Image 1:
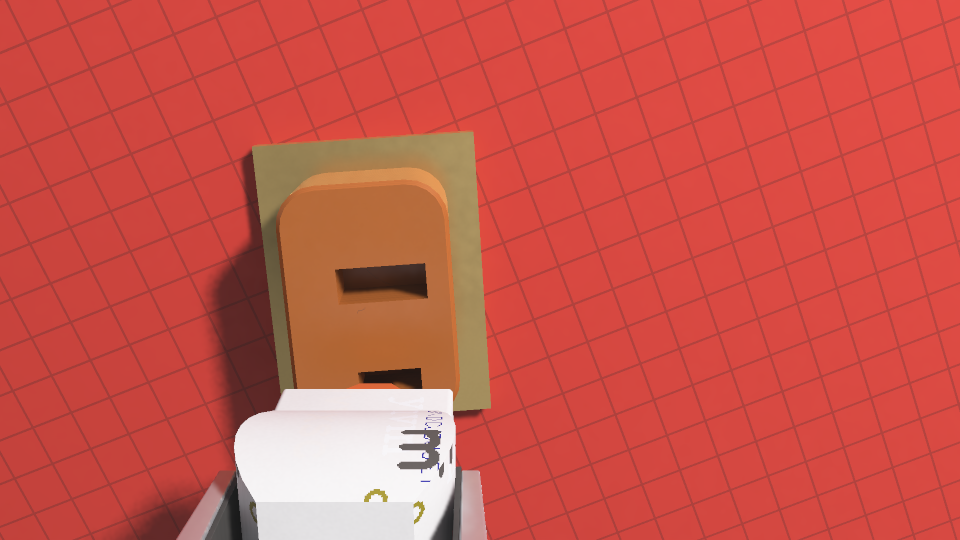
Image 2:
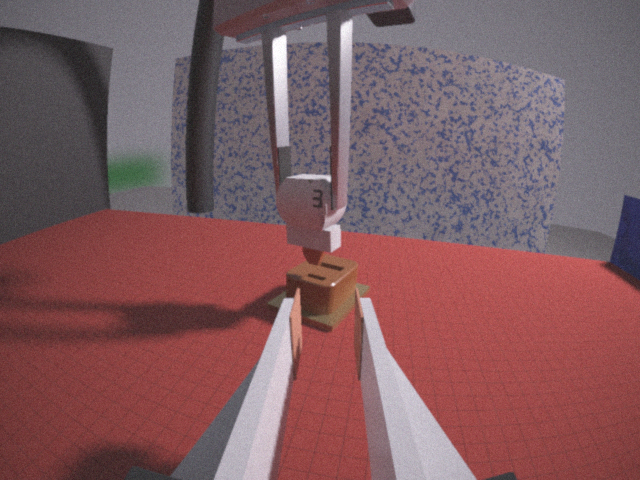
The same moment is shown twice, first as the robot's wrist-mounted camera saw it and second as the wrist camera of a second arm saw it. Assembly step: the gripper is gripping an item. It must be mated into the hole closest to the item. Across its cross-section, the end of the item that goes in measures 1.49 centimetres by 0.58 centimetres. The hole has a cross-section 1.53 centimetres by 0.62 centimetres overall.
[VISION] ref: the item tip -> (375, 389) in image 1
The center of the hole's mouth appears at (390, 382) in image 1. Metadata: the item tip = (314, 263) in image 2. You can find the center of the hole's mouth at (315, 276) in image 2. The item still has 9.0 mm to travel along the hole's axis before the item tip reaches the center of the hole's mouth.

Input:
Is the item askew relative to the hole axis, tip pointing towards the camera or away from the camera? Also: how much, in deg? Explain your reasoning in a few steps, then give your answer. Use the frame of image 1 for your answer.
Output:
Tip at (375, 389)
50 mm back along its center line: (347, 506)
If it were straight, that would be at (358, 485)
The difference has a component of 23.0 px away from the camera
At about 5.01 px/mm, that's 23.0 / 5.01 = 4.6 mm
Its back end leans asin(4.6 / 50) = 5° that way, so its tip points towards the camera
=> 5° towards
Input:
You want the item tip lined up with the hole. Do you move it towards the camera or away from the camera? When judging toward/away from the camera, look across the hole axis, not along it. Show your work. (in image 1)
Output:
Image 1: tip at (375, 389), hole at (390, 382)
Image 2: tip at (314, 263), hole at (315, 276)
Let g be the gap along the axis, d the offset away from image 1's camera, and s the offset to the right in image 1
s ≈ -3.2 mm
In image 1 it looks 2.1 mm out along the axis: 0.34 g + 0.94 d + 0.02 s = 2.1
In image 2 it looks 9.4 mm out along the axis: 0.91 g - 0.31 d - 0.27 s = 9.4
Solving: g = 9.0 mm, d = -1.0 mm
=> away
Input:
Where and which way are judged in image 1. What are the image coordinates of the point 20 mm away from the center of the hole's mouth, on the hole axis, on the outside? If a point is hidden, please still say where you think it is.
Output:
(386, 412)
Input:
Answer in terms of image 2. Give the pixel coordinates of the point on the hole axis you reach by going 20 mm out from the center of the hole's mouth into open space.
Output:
(317, 251)
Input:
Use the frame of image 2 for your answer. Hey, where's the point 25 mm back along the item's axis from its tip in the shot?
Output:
(312, 231)
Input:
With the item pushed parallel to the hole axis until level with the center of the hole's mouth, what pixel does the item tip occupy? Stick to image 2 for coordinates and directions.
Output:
(313, 275)
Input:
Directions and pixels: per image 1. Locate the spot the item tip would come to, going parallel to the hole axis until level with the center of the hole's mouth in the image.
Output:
(378, 376)
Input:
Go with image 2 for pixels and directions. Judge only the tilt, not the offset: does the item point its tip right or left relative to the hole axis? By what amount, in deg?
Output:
5° right
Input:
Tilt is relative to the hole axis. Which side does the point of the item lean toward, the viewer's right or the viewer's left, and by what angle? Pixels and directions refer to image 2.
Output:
The viewer's right, 5°
